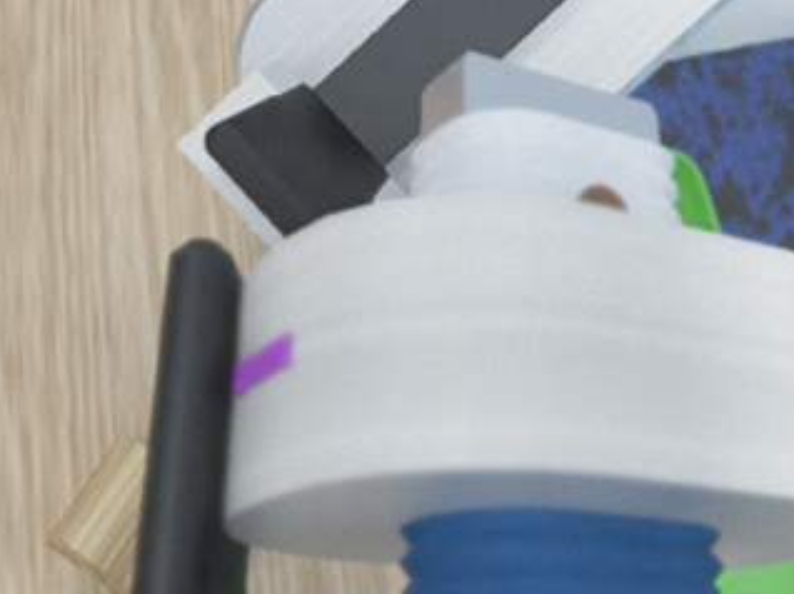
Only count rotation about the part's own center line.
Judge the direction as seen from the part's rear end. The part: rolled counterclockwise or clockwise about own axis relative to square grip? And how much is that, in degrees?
Clockwise, 31 deg
